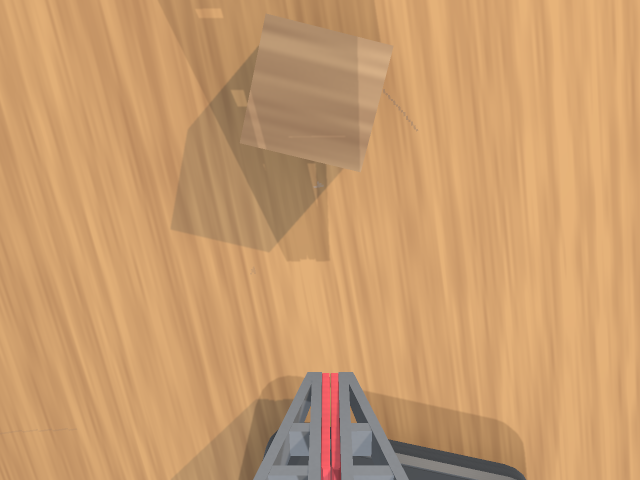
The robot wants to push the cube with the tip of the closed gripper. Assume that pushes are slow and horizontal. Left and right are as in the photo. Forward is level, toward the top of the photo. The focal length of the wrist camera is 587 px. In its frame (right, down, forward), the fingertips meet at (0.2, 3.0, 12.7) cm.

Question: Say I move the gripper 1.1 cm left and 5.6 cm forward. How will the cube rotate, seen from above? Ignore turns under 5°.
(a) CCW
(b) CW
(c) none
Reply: b

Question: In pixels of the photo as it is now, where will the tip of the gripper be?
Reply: (274, 115)
